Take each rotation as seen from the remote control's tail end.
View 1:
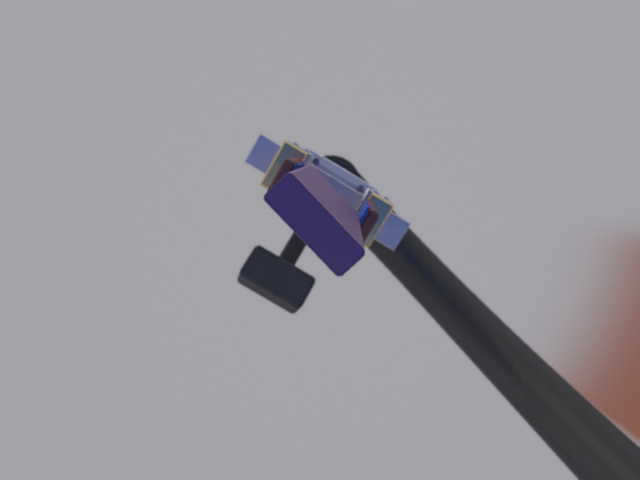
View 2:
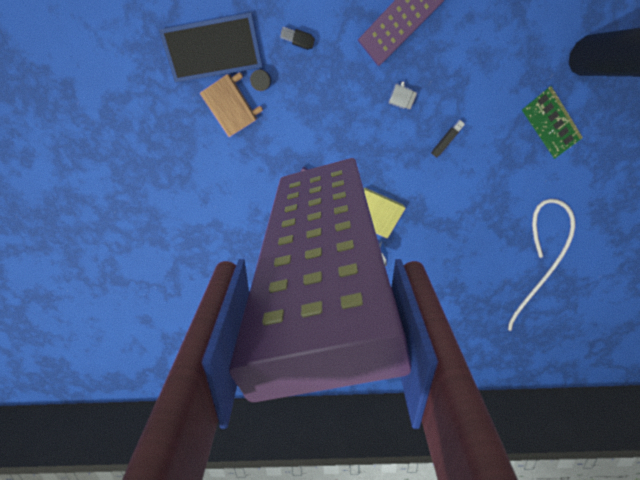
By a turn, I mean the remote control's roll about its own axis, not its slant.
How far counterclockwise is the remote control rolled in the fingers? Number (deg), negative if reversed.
16
